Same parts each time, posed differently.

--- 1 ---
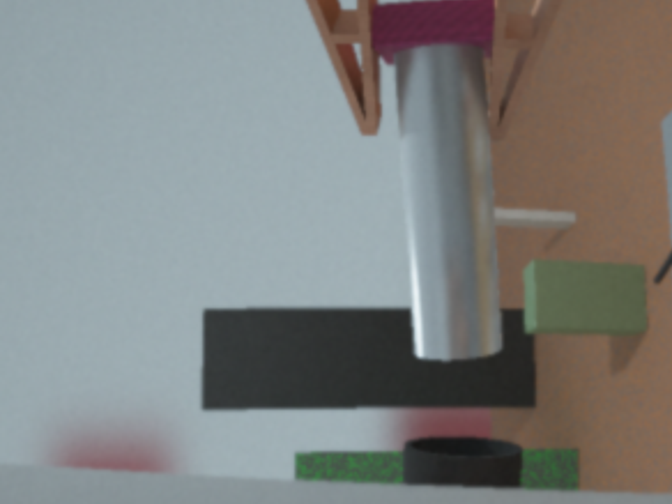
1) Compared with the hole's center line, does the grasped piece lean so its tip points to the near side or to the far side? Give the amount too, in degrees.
Far side, 9°

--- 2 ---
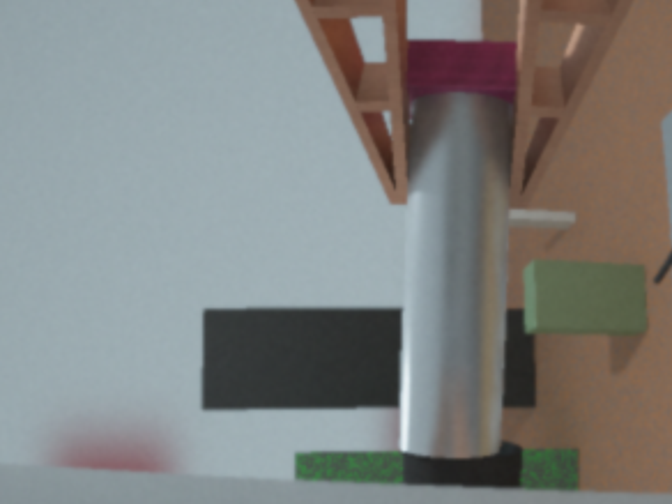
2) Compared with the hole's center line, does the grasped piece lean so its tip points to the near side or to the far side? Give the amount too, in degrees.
0°

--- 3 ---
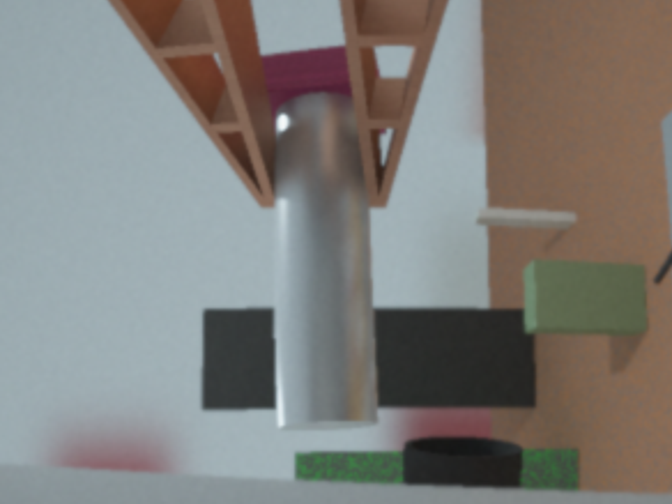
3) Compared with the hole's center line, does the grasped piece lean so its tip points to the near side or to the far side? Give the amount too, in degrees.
Near side, 14°

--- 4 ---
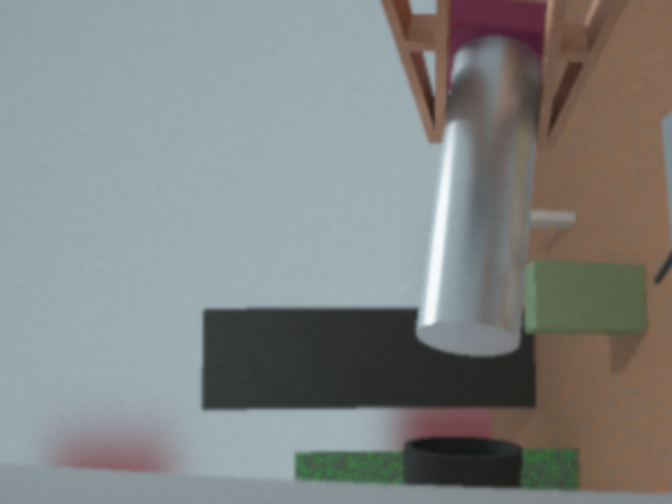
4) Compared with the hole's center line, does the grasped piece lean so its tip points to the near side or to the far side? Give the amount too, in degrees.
Near side, 21°

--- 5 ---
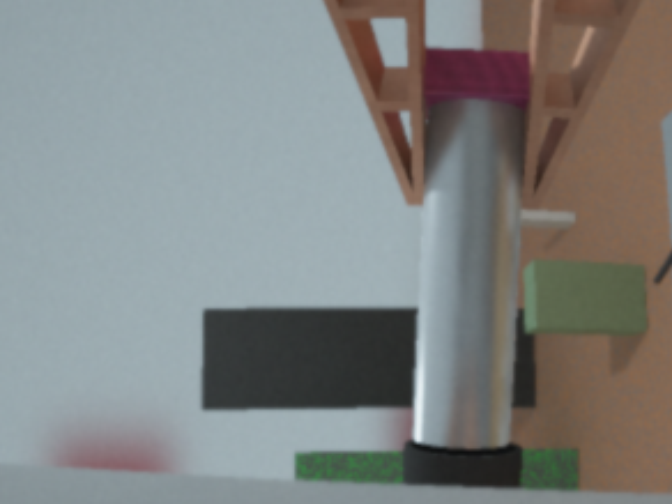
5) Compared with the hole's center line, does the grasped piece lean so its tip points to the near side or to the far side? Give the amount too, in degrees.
0°

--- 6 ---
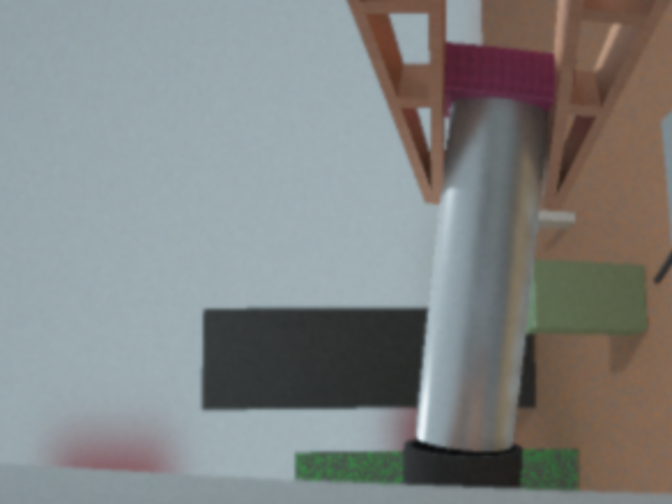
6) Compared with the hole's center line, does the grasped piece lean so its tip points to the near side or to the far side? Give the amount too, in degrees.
Far side, 2°

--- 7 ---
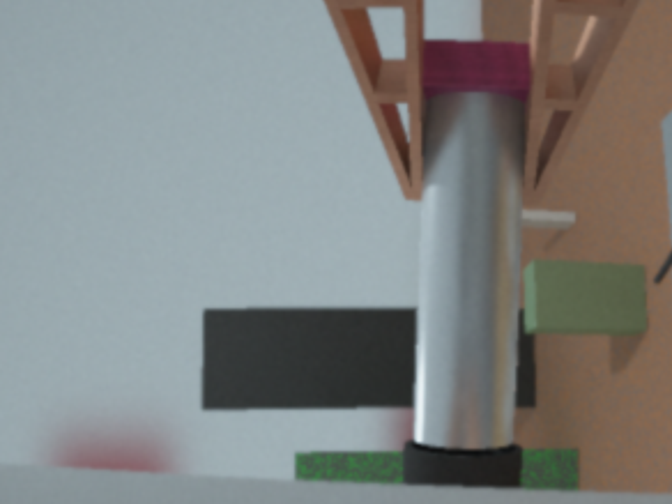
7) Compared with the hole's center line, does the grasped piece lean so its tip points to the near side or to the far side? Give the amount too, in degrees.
0°

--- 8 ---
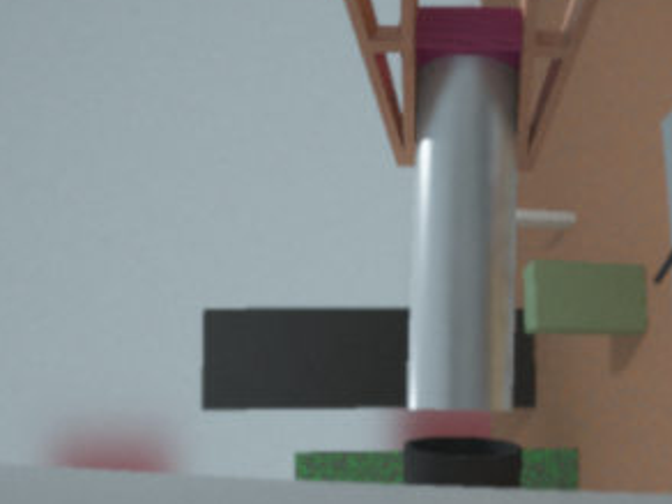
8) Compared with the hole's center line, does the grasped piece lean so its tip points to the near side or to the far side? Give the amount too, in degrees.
Near side, 7°
